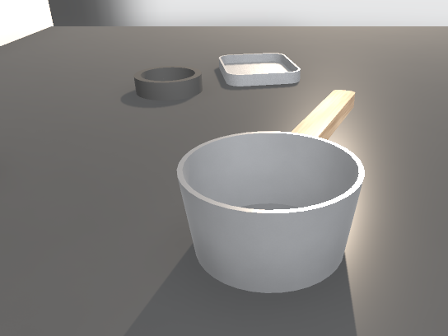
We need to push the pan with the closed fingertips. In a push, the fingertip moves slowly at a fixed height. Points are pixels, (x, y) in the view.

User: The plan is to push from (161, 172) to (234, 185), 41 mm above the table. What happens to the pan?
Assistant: It slides, and turns counterclockwise by about 5° (seen from above).
